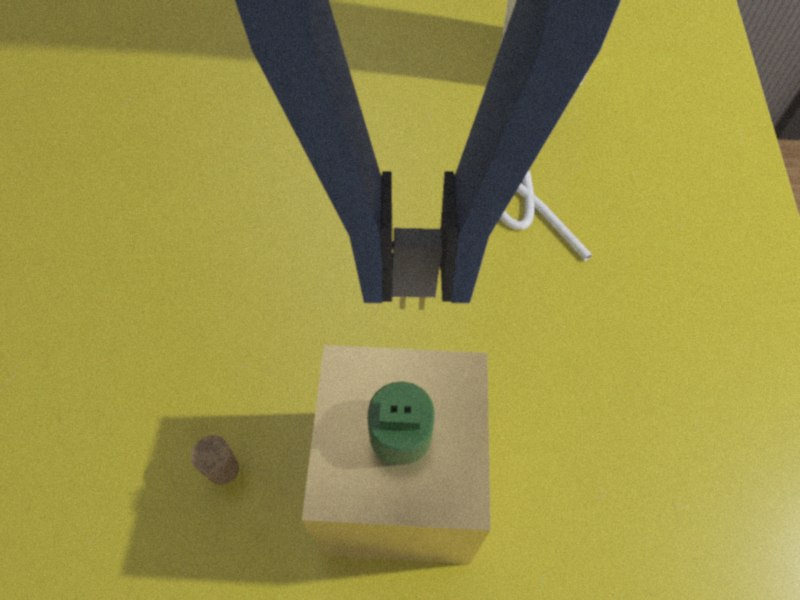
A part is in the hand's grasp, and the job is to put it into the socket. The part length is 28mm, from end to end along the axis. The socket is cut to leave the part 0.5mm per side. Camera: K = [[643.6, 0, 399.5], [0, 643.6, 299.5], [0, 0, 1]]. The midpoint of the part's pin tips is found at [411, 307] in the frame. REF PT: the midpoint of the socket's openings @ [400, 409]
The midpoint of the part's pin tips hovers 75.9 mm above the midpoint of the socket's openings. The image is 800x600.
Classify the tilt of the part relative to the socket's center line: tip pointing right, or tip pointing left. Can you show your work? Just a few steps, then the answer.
Tip at [411, 307]
20 mm back along its center line: [415, 259]
If it were straight, that would be at [413, 265]
The difference has a component of 2.8 px right
At about 4.15 px/mm, that's 2.8 / 4.15 = 0.7 mm
Its upper end leans asin(0.7 / 20) = 2° that way, so its tip points left
Answer: Left
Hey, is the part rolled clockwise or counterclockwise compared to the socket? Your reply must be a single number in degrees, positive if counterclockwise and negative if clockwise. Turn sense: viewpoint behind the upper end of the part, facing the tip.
3
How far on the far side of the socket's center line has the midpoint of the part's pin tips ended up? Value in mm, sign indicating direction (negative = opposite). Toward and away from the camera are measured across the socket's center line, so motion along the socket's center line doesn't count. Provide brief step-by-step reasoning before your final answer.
Tip at [411, 307], socket at [400, 409]
Gap along the axis ≈ 75.9 mm
Pushed straight in, it lands at [408, 410]
Its miss has a component of 0.7 px to the near side
Scale that way ≈ 2.57 px/mm
Offset = 0.7 / 2.57 = 0.3 mm
Answer: -0.3
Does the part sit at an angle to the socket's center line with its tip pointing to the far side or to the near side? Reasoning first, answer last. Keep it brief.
Tip at [411, 307]
20 mm back along its center line: [415, 259]
If it were straight, that would be at [413, 265]
The difference has a component of 6.6 px to the far side
At about 3.45 px/mm, that's 6.6 / 3.45 = 1.9 mm
Its upper end leans asin(1.9 / 20) = 5° that way, so its tip points to the near side
Answer: Near side
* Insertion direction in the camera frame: [0.00, 0.51, 0.86]
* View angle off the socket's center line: 21°
